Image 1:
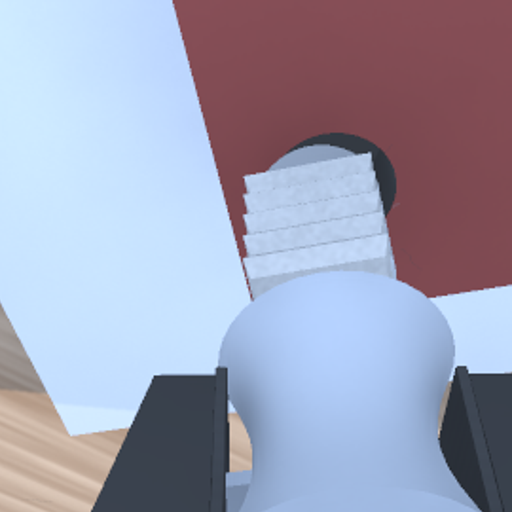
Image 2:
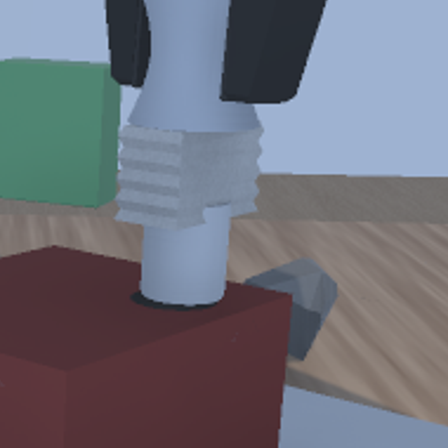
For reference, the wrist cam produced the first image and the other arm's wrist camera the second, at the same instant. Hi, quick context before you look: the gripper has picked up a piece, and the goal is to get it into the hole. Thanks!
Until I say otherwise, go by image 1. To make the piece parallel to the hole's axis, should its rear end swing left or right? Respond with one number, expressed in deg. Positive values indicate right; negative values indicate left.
0.0
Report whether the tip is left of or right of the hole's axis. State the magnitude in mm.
left, 2 mm
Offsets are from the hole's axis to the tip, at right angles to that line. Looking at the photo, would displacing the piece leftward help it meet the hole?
No
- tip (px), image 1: (317, 197)
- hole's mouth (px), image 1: (332, 191)
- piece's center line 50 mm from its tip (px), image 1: (349, 495)
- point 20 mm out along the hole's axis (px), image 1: (344, 282)
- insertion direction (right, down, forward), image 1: [0.00, -0.69, 0.72]
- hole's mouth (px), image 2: (173, 299)
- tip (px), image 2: (181, 294)
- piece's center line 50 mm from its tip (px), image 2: (200, 27)
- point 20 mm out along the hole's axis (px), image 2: (180, 197)
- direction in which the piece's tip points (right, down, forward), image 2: [-0.02, 0.94, 0.33]
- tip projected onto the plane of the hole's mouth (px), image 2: (181, 301)
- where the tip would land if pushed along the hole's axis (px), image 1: (317, 192)
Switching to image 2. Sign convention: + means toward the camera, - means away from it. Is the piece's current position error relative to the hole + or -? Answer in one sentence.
The error is +.
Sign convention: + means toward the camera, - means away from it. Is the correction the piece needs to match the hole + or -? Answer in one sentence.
The correction is -.
